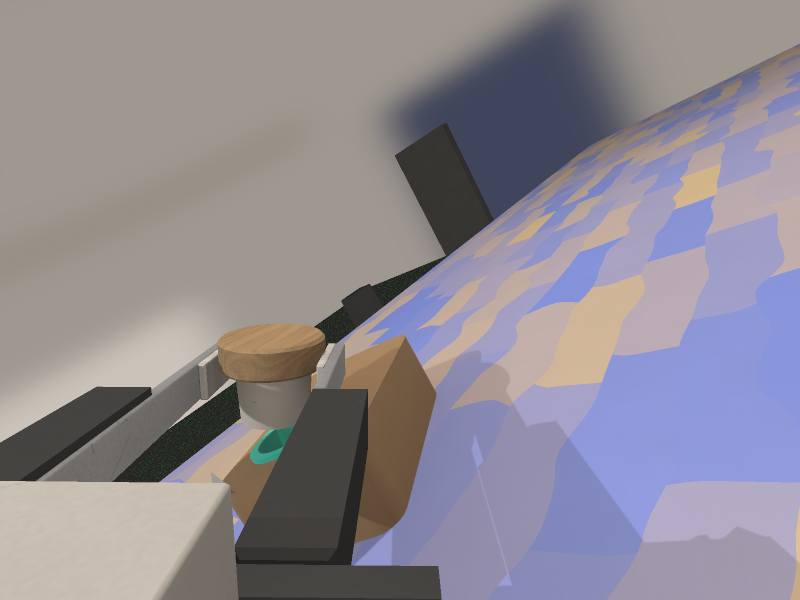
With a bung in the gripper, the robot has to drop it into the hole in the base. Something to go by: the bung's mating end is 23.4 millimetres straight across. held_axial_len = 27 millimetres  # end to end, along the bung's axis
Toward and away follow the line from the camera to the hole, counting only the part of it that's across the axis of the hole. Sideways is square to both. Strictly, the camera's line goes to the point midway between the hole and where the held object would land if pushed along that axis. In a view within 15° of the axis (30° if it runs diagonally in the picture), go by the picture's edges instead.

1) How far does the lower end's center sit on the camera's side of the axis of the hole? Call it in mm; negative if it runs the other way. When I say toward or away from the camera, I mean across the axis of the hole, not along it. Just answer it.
1.3
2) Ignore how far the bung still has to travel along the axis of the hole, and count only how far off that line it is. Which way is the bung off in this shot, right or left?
It's off to the left.
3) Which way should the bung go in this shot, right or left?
It should go right.
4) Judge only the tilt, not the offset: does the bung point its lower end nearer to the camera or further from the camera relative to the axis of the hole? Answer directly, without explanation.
further
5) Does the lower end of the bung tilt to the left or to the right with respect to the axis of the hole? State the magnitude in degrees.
left, 26°
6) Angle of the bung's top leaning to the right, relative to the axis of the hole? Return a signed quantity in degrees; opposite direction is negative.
26
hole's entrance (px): [290, 429]
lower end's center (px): [276, 414]
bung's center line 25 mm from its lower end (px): [272, 340]
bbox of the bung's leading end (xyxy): [241, 401, 310, 430]
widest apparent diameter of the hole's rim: 76 px
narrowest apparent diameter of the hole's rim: 20 px
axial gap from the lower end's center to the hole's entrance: 7.3 mm
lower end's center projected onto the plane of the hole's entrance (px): [287, 432]
